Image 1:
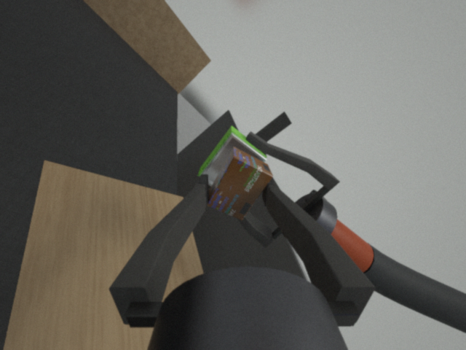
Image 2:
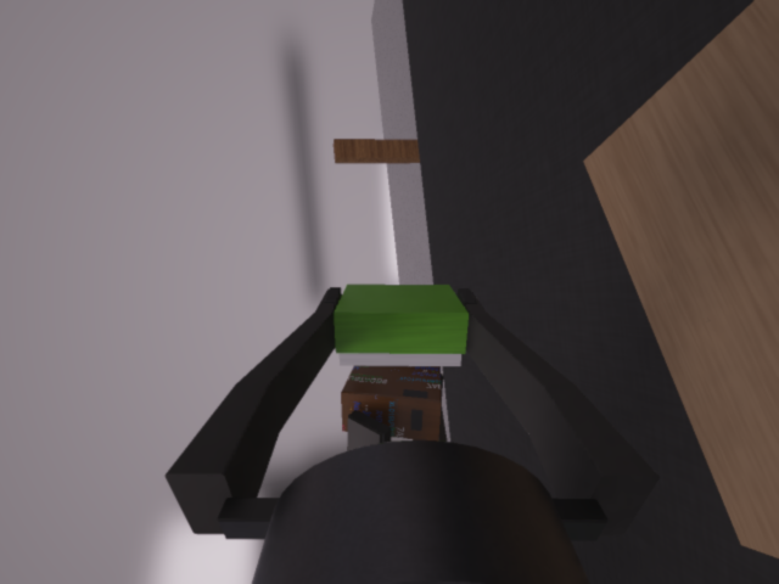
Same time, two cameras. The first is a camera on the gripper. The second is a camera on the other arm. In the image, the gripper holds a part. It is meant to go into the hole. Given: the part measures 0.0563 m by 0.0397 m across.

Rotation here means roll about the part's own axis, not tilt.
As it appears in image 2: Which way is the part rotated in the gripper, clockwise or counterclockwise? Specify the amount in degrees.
27° counterclockwise
